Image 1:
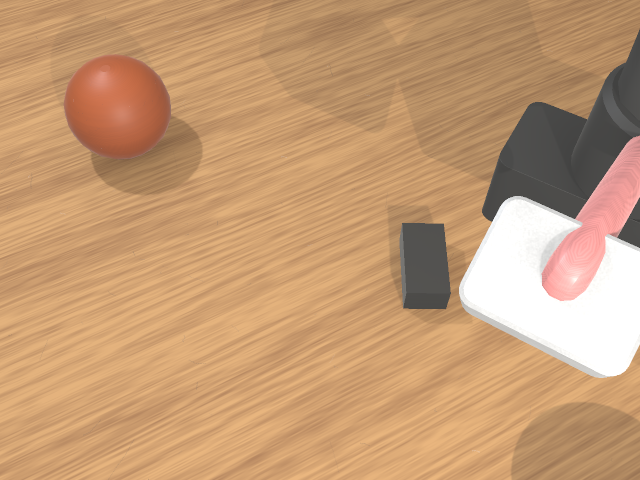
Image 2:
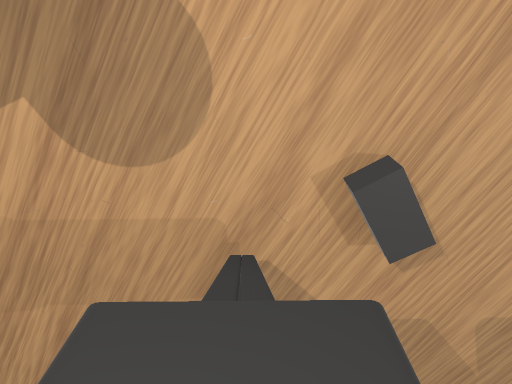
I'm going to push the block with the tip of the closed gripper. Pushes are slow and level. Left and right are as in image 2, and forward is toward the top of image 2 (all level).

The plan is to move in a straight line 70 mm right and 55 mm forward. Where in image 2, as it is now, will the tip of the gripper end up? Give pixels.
[380, 174]

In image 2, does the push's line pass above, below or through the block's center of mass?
Above it

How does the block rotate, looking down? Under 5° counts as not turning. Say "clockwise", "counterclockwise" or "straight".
clockwise

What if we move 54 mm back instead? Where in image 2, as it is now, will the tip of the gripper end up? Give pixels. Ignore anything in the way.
[243, 333]

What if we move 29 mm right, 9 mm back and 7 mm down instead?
[291, 270]

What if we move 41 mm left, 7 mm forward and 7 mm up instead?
[166, 262]

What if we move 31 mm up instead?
[239, 304]

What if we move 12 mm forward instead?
[241, 246]
